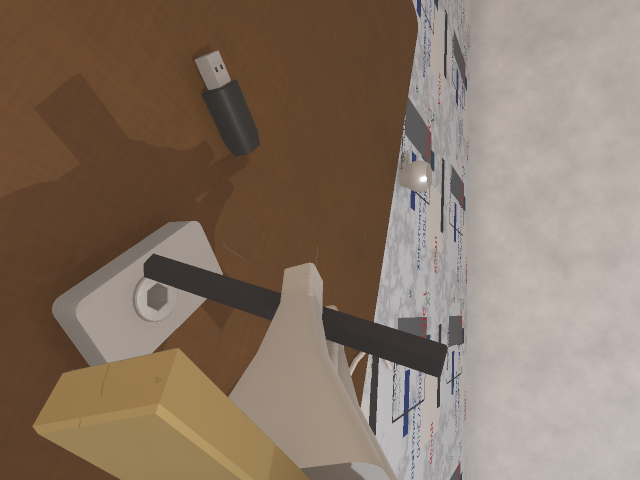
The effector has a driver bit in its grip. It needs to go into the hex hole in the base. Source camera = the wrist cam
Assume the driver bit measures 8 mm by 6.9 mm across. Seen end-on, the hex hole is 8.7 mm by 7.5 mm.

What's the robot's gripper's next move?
Swing the driver bit's back end 12.6° toward the top of the picture and 10.5° toward the viewer, pivoting on its tip. Twist it 13.1° clockwise, as seen from its back end. Shift the driver bit 9.0 mm toward the bottom of the picture and 10.4 mm away from the viewer. Then guide it straight in.
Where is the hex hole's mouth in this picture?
(158, 296)
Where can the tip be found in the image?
(152, 266)
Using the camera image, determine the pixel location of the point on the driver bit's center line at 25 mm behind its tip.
(224, 289)
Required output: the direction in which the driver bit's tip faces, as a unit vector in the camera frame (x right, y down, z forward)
[-0.91, -0.23, 0.35]
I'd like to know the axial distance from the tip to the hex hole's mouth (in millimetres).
9.1
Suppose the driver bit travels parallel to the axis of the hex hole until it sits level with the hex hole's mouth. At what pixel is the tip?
(131, 265)
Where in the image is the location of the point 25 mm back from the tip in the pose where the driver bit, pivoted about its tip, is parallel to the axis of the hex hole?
(217, 267)
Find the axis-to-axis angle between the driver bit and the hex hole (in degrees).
16.3
